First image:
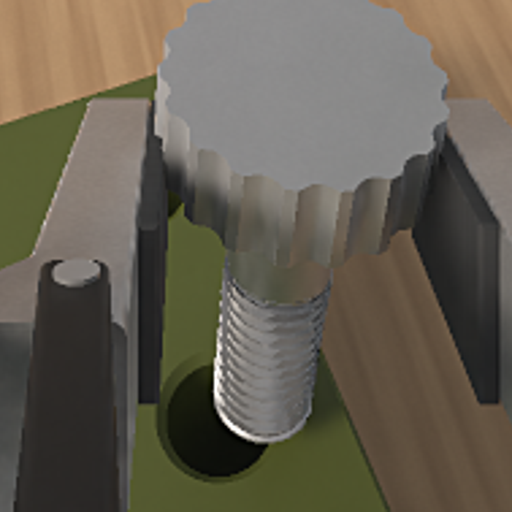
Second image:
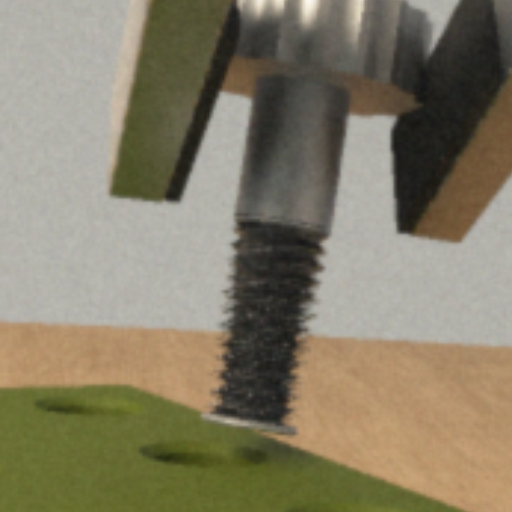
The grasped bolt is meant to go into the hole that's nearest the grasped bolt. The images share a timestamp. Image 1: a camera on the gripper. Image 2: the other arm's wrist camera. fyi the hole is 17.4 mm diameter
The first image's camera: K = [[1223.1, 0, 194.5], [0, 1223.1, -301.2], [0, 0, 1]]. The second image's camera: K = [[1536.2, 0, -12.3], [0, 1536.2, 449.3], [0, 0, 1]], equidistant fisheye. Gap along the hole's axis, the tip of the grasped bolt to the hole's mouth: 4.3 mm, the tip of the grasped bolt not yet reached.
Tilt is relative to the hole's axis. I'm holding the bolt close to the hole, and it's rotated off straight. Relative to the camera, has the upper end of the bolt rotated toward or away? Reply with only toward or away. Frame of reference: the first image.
away
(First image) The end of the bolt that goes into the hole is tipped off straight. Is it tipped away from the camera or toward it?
toward
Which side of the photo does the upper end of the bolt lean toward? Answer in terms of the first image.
The right.
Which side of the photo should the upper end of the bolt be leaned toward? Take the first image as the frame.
The left.
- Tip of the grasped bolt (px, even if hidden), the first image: (261, 396)
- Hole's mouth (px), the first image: (219, 413)
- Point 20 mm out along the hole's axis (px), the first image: (210, 347)
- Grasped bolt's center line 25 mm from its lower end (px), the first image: (275, 290)
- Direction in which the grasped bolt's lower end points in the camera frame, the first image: [-0.06, 0.89, 0.46]
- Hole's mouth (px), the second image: (203, 454)
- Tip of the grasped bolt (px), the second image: (248, 428)
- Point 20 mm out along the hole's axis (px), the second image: (211, 327)
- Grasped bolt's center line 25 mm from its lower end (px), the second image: (275, 271)
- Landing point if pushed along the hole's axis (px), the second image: (247, 455)
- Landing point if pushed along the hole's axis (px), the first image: (263, 409)
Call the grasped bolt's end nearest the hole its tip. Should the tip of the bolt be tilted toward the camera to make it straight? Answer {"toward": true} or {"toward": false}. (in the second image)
{"toward": false}
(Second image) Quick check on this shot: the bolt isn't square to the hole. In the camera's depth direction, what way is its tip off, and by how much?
Toward the camera, 8°
